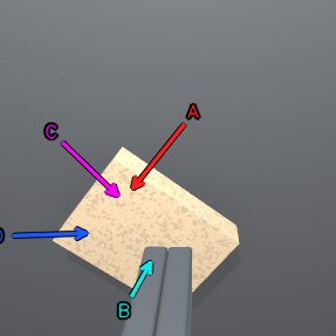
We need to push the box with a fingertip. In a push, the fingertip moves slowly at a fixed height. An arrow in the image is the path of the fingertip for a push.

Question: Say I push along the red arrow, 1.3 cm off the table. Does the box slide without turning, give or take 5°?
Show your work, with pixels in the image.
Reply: The push goes from [183, 124] to [133, 187].
In the image, it goes mostly down.
The center of mass is at [148, 232].
The push's line passes left of the center of mass.
Pushing down, left of the center of mass, turns it counterclockwise.
Answer: No
